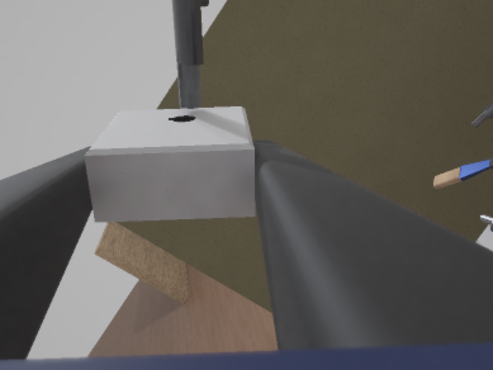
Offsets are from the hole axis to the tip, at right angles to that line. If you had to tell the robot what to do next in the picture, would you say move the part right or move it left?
I'd say move it left.
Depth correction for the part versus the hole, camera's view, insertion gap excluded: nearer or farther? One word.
nearer
